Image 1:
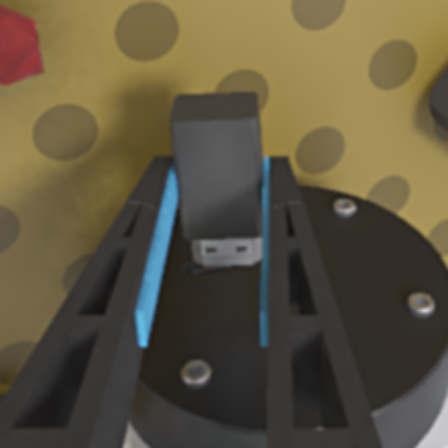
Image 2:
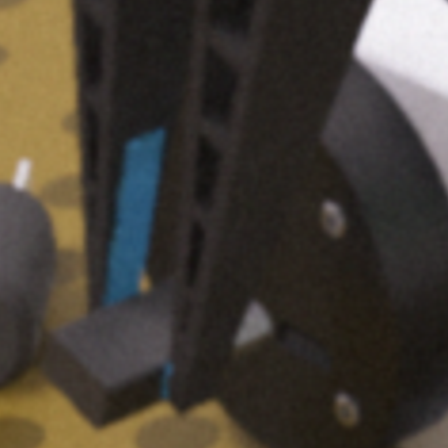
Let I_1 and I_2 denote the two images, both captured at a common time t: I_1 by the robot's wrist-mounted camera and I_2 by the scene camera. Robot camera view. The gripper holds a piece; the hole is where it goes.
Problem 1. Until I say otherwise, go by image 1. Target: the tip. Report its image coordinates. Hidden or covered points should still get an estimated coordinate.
x=228, y=258

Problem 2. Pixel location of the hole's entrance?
x=216, y=263

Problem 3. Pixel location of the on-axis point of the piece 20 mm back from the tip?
x=221, y=178

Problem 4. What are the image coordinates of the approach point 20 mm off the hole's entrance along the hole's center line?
x=211, y=189

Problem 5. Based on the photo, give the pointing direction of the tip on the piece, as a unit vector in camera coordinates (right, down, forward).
[0.04, 0.89, 0.45]

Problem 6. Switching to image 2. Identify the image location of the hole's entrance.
x=302, y=345

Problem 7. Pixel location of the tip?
x=246, y=304

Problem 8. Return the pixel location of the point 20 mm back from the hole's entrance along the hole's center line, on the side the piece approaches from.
x=209, y=388

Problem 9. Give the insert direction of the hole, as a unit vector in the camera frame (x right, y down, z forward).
[0.74, -0.37, 0.56]

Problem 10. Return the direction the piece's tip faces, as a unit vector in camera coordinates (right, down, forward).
[0.71, -0.36, 0.60]

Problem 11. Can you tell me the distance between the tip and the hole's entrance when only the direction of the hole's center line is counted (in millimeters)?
11

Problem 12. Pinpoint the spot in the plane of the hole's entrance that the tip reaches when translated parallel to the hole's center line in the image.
x=300, y=280

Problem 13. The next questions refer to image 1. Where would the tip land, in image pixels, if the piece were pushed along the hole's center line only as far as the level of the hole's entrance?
x=230, y=301

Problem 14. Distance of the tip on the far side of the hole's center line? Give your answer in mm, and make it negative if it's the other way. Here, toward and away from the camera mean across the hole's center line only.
-12

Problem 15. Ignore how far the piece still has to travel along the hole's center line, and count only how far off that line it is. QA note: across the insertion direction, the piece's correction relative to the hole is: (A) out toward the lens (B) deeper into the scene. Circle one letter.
B

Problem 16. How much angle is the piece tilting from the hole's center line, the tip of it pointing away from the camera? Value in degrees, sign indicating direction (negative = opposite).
+2

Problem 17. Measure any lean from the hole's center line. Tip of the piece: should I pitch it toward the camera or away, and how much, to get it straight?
Toward, 2°

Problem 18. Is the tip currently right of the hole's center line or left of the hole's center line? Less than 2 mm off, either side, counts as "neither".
Right

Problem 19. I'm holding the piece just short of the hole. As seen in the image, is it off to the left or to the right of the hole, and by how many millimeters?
To the right, 3 mm

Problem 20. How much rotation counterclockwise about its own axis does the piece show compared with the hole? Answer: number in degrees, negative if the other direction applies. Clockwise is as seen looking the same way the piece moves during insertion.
-21

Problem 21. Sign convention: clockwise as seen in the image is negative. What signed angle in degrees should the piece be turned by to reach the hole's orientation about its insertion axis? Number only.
21

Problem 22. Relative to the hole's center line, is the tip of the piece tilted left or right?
Right

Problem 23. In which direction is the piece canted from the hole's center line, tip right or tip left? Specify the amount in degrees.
2 deg right
